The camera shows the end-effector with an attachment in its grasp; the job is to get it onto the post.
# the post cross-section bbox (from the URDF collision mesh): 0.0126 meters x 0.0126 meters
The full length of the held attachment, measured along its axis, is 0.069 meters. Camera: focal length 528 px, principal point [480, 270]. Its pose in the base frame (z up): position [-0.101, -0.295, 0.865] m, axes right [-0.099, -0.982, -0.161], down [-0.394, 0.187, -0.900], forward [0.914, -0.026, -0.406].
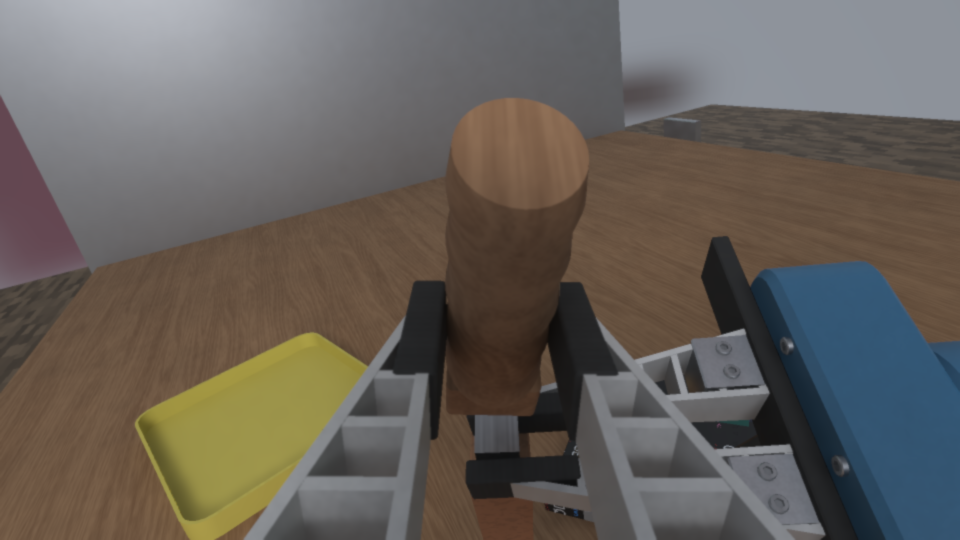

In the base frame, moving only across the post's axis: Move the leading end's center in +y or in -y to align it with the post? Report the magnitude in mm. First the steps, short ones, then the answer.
Move right ≈ -0.2 mm, along [-0.04, -1.00, -0.04]
Move away from the camera ≈ -1.6 mm, along [0.90, -0.05, 0.43]
y: -0.2 × -1.0 + -1.6 × -0.05 = 0.3 mm
So: +y, 0.3 mm
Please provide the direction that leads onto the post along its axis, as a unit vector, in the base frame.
[0.43, 0.02, -0.90]
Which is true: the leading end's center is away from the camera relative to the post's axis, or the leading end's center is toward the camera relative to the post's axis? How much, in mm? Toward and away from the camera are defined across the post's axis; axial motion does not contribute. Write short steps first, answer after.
Leading end at [489, 375], post at [496, 430]
Gap along the axis ≈ 29.0 mm
Pushed straight on, it lands at [496, 425]
Its miss has a component of 5.2 px away from the camera
Scale that way ≈ 3.29 px/mm
Offset = 5.2 / 3.29 = 1.6 mm
So: Away, 1.6 mm
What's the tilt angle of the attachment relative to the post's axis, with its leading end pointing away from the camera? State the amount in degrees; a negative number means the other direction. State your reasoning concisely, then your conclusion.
Leading end at [489, 375]
50 mm back along its center line: [508, 237]
If it were straight, that would be at [471, 235]
The difference has a component of 4.7 px toward the camera
At about 4.05 px/mm, that's 4.7 / 4.05 = 1.2 mm
Its rear end leans asin(1.2 / 50) = 1° that way, so its leading end points away from the camera
So: 1
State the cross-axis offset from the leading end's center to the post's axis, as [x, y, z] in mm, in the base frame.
[-1.4, 0.3, -0.7]
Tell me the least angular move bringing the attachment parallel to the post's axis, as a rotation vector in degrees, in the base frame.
[-7, 2, -3]
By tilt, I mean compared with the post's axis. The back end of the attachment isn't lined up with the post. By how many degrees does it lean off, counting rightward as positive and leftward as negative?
+7°
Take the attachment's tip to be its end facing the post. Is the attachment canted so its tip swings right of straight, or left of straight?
Left
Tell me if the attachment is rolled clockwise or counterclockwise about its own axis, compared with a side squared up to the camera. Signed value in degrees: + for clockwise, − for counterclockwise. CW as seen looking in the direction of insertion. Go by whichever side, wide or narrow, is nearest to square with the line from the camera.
-7
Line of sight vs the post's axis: 24°
